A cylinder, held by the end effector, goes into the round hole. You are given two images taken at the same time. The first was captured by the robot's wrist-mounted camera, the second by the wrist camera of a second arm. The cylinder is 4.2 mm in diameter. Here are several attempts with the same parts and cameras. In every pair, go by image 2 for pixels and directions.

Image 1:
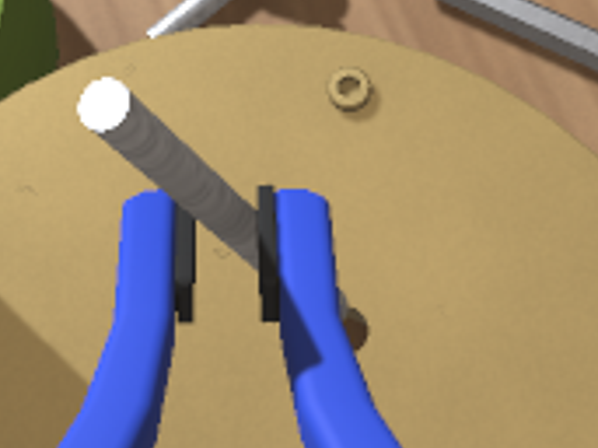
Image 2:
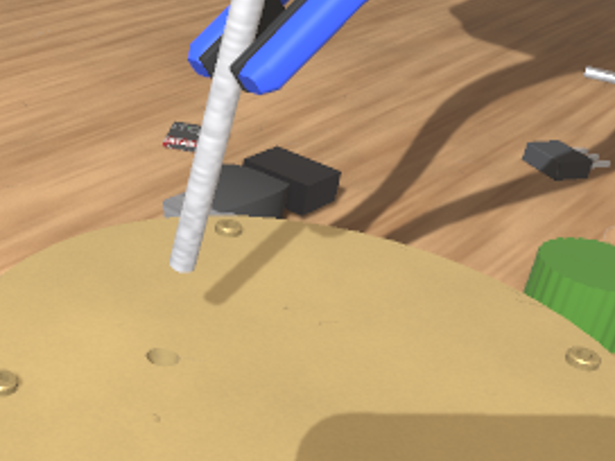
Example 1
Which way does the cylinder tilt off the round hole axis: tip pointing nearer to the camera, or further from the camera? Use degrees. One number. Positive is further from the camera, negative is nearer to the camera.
+9

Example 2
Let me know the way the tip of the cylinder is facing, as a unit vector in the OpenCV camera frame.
[-0.11, 0.73, 0.67]

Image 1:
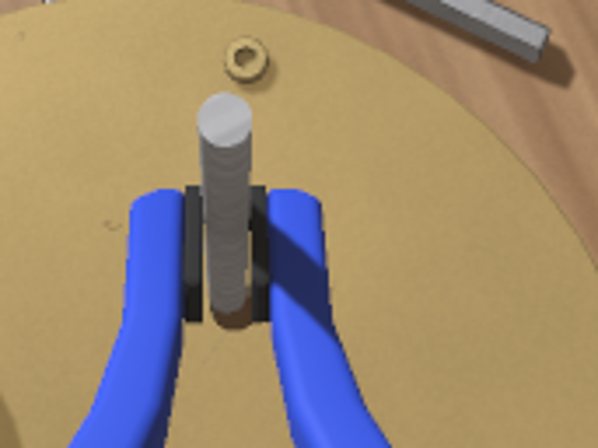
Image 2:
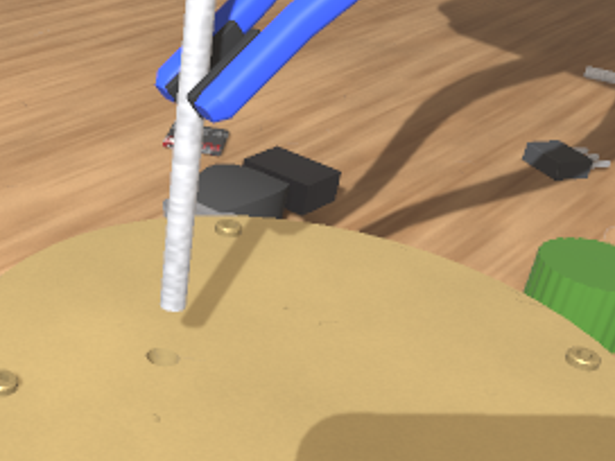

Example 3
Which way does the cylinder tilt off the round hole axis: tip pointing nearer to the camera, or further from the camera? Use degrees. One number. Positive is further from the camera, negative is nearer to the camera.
-4

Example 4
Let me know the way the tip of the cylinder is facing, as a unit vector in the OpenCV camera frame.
[-0.03, 0.88, 0.48]

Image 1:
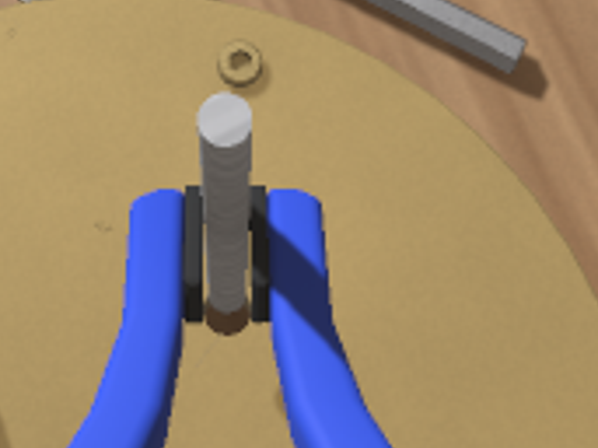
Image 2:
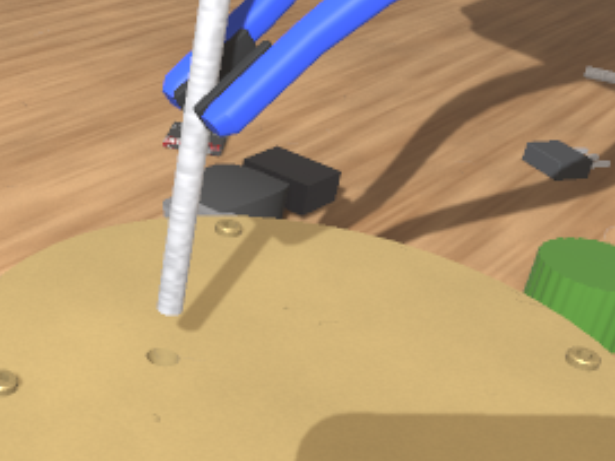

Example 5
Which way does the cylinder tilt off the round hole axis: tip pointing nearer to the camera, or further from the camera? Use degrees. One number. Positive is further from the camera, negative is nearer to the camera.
0

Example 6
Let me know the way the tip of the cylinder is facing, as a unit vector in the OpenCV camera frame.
[-0.06, 0.84, 0.54]
